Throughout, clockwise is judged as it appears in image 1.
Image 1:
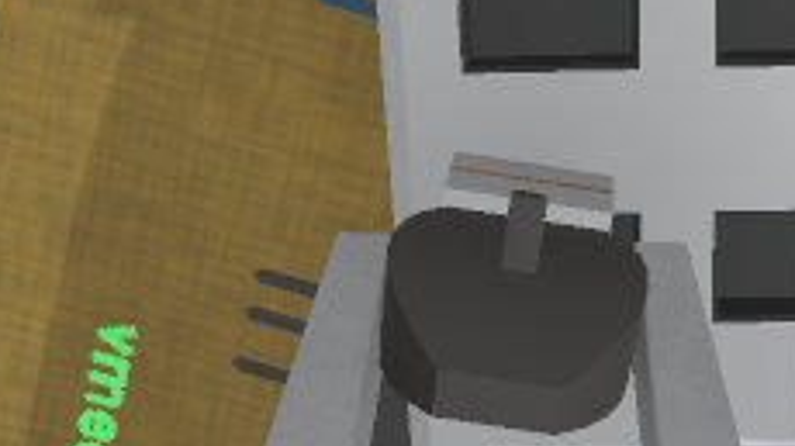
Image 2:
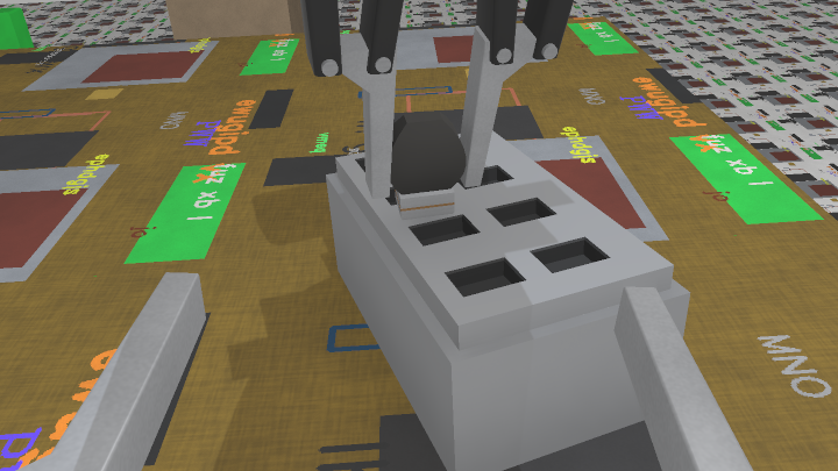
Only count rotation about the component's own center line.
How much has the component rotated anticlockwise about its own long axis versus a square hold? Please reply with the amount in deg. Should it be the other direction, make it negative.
-5.7
